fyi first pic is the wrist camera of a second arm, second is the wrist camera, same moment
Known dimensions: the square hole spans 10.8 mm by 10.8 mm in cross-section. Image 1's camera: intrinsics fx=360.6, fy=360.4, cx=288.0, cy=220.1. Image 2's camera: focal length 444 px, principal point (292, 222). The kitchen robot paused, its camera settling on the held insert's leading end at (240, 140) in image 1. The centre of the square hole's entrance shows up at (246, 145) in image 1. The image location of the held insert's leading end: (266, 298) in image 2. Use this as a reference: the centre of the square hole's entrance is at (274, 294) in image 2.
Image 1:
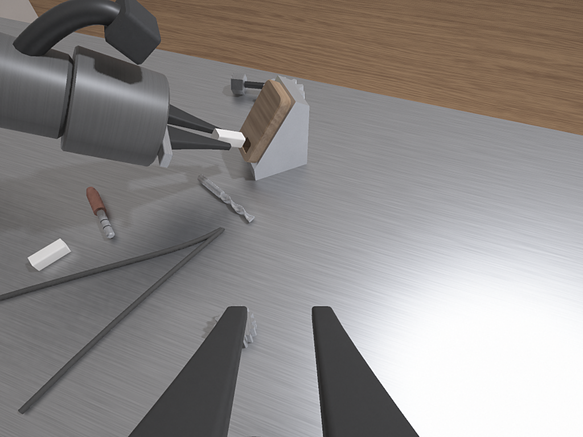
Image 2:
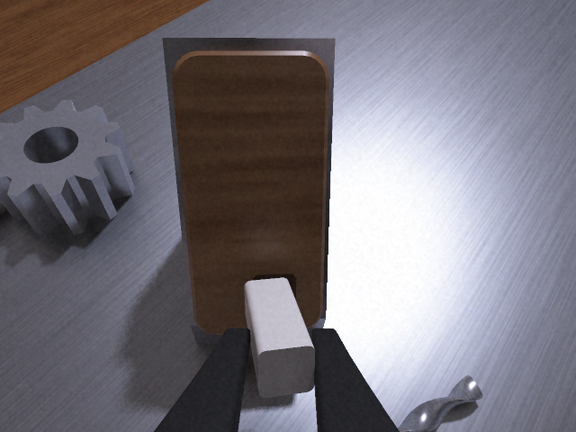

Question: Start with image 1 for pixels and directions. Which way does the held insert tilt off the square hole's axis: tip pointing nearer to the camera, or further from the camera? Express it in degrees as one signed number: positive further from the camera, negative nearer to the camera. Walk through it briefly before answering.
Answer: If it were straight, the held insert would be seen about 60° from end-on
It's seen about 55° from end-on
Its rear end leans 60 - 55 = 5° nearer to the camera, so its tip points further from the camera
=> 5
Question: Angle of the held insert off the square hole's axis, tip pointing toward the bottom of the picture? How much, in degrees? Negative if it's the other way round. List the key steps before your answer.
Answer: Tip at (240, 140)
20 mm back along its center line: (221, 137)
If it were straight, that would be at (220, 136)
The difference has a component of 1.3 px toward the bottom of the picture
At about 1.22 px/mm, that's 1.3 / 1.22 = 1.1 mm
Its rear end leans asin(1.1 / 20) = 3° that way, so its tip points toward the top of the picture
=> -3
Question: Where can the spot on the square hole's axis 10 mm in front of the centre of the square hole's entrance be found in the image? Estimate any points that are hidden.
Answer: (236, 143)
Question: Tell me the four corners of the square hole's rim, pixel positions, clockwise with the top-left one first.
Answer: (246, 136), (251, 144), (245, 153), (241, 146)
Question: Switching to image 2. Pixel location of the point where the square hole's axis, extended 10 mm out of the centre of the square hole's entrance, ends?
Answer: (277, 316)
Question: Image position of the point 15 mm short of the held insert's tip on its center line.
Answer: (277, 336)
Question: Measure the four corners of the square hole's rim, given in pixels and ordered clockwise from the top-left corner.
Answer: (252, 276), (296, 274), (296, 312), (253, 314)
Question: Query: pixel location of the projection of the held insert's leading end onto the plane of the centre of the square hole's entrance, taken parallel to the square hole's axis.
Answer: (265, 285)
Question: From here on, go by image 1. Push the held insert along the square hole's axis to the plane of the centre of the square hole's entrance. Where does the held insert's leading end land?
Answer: (246, 141)
